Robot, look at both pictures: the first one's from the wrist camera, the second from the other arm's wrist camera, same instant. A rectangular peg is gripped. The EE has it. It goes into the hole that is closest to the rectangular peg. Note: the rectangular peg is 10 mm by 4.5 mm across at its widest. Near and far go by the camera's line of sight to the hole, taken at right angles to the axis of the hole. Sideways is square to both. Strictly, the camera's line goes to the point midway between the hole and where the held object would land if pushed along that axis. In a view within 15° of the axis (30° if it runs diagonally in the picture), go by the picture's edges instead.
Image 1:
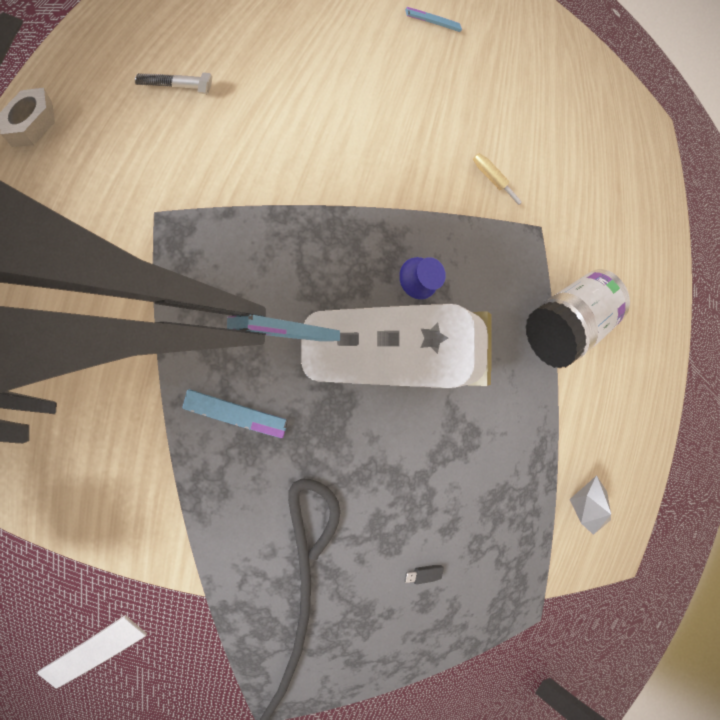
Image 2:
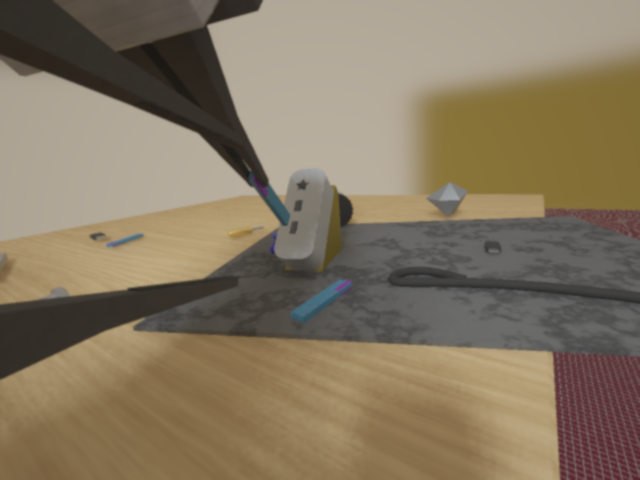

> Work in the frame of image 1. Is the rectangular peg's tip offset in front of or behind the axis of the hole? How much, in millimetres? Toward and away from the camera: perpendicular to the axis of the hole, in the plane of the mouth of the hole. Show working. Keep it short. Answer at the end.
Image 1: tip at (330, 335), hole at (347, 339)
Image 2: tip at (286, 220), hole at (293, 227)
Let g be the gap along the axis, d the offset away from image 1's camera, and s the offset downward in image 1
s ≈ -0.5 mm
In image 1 it looks 7.4 mm out along the axis: 0.53 g + 0.85 d = 7.4
In image 2 it looks 7.4 mm out along the axis: 0.58 g - 0.52 d - 0.63 s = 7.4
Solving: g = 12.8 mm, d = 0.7 mm
Answer: behind, 0.7 mm
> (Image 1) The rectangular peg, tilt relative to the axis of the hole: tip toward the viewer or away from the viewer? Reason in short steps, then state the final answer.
Tip at (330, 335)
50 mm back along its center line: (245, 323)
If it were straight, that would be at (237, 325)
The difference has a component of 7.5 px toward the viewer
At about 2.16 px/mm, that's 7.5 / 2.16 = 3.5 mm
Its rear end leans asin(3.5 / 50) = 4° that way, so its tip points away from the viewer
Answer: away
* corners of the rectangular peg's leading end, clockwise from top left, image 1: (320, 331), (339, 331), (339, 340), (320, 340)
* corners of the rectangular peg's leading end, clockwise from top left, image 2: (285, 215), (290, 215), (287, 225), (283, 225)
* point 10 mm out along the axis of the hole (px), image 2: (289, 221)
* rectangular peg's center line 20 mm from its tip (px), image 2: (275, 204)
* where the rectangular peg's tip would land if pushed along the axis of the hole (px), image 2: (293, 228)
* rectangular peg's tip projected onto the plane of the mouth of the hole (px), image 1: (346, 337)
